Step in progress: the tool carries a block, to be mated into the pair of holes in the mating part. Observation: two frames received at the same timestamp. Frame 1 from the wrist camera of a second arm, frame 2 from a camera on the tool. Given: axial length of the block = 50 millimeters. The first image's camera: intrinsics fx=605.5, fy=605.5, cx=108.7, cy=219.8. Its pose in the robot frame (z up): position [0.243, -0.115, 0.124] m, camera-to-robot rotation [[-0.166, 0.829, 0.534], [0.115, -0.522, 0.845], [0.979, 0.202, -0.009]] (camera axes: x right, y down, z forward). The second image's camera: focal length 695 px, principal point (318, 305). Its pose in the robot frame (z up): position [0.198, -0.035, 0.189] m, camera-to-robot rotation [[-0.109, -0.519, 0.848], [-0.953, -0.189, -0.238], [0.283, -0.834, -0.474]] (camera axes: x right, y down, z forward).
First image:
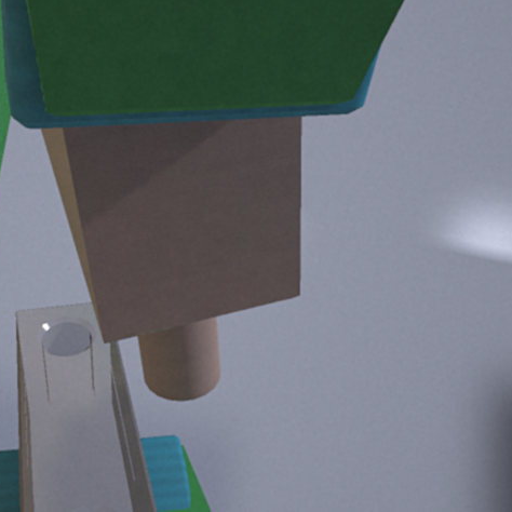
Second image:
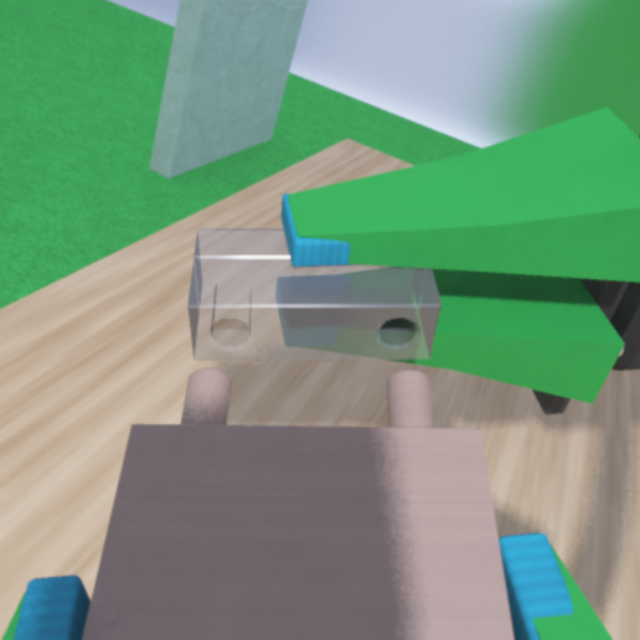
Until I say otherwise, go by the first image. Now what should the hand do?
Swing the block's tail end 7 degrees right and 3 degrees to the near side, pivoting on its leading end. Roll it 3 degrees clockwise, as seen from its tail end. Shift the block 7.9 mm left and 3.0 mm to the near side. Then slide it straight in.
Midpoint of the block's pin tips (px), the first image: (140, 283)
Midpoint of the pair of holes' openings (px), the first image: (77, 420)
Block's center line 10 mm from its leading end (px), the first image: (129, 203)
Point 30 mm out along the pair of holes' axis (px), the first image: (60, 207)
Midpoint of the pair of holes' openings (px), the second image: (314, 334)
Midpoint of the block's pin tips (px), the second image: (309, 379)
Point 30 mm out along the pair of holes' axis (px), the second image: (324, 474)
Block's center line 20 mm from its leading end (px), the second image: (304, 498)
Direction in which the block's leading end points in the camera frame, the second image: [0.02, -0.75, 0.67]
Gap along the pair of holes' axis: 18.2 mm
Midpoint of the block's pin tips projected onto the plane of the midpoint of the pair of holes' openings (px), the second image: (304, 301)
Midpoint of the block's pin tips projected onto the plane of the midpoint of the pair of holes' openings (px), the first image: (140, 399)
